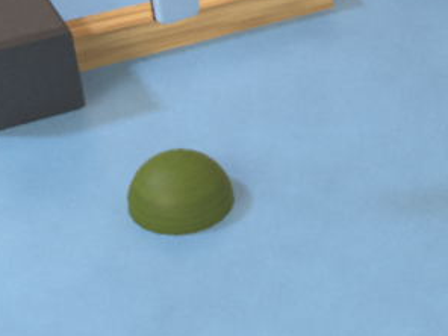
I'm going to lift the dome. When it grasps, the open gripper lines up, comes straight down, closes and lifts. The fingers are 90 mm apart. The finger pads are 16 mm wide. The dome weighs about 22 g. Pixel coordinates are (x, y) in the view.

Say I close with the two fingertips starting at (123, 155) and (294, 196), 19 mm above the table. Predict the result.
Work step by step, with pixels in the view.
Way in: clear.
The fingers overlap it by 6 mm from their tips.
They meet a corner or a slope.
That's too steep for friction to hold.
Answer: It slips out of the fingers as they lift.
